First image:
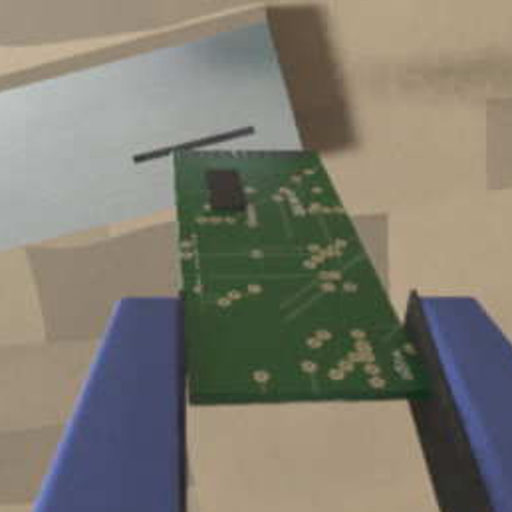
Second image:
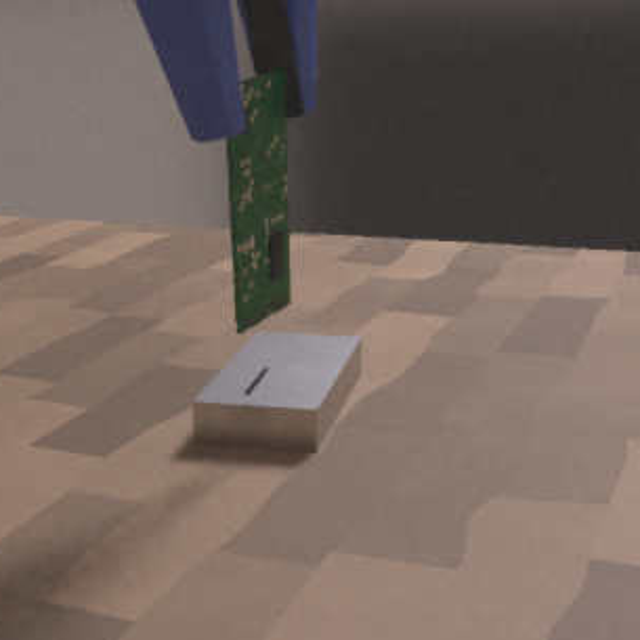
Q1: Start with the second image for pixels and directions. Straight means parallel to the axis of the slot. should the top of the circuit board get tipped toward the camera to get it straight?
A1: no
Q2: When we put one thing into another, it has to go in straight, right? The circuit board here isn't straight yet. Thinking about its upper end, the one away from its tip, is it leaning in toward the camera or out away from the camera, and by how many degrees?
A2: In toward the camera, 5 degrees.
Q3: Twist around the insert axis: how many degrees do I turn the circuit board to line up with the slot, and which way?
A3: 18°, counterclockwise
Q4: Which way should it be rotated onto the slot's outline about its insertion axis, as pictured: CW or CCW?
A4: CCW
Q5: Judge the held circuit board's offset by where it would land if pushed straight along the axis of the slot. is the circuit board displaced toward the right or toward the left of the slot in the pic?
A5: toward the right
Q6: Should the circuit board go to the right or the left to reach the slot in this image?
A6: The left
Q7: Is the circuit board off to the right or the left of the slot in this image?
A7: The right
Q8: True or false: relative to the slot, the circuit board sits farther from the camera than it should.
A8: False
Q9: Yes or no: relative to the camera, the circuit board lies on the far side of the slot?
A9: No
